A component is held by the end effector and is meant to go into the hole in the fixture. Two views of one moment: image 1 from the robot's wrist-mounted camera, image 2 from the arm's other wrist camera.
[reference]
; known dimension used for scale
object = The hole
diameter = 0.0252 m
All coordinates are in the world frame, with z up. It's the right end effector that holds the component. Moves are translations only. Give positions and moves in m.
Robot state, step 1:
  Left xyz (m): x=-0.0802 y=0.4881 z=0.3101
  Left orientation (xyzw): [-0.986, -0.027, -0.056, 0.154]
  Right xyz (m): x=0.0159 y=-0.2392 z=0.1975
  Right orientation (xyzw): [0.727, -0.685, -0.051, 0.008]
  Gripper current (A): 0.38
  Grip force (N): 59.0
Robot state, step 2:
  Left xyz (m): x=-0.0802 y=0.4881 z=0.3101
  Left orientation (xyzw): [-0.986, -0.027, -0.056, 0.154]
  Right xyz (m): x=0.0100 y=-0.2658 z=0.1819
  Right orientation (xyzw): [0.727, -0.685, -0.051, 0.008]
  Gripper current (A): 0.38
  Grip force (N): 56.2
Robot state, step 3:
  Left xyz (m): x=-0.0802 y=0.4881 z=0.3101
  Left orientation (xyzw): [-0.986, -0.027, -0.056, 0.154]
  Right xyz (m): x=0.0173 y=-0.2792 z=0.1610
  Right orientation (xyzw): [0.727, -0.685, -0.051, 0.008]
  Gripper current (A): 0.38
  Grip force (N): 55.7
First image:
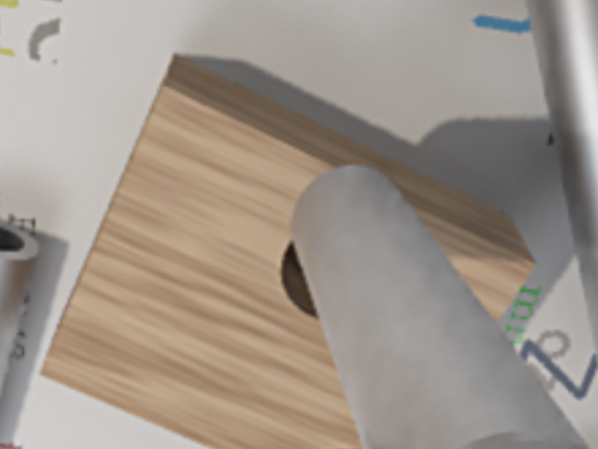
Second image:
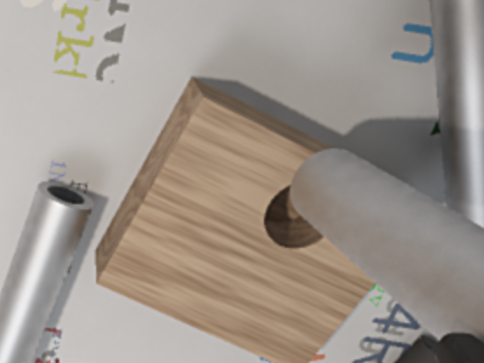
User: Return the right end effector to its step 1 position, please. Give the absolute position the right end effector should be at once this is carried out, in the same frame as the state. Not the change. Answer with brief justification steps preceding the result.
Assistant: Now at x=0.0173 y=-0.2792 z=0.1610
Move by x=-0.0014 y=0.0400 z=0.0365
x: 0.0173 - 0.0014 = 0.0159
y: -0.2792 + 0.0400 = -0.2392
z: 0.1610 + 0.0365 = 0.1975
Final answer: x=0.0159 y=-0.2392 z=0.1975

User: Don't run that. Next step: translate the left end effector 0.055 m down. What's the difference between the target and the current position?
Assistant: x=0.0000 y=0.0000 z=-0.0550
